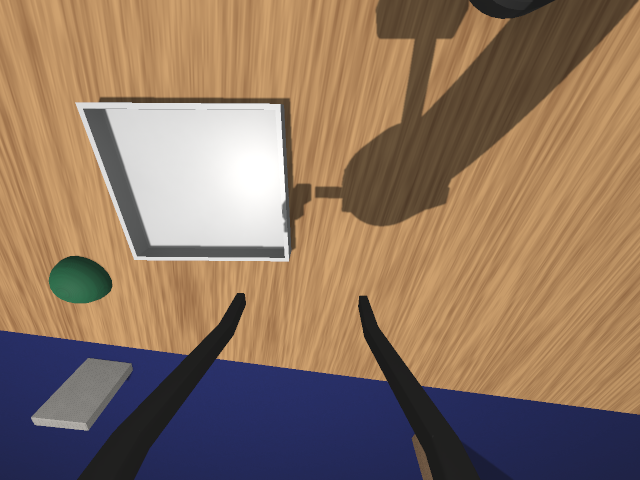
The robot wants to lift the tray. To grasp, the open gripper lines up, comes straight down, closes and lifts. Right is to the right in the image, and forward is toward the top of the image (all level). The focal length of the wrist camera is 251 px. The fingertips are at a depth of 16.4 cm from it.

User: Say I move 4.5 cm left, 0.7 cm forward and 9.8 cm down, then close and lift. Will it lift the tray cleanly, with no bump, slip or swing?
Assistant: Yes

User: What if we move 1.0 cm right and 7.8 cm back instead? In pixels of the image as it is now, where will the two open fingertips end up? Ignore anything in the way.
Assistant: (271, 376) and (365, 378)

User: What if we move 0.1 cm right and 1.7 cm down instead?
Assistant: (253, 283) and (356, 285)
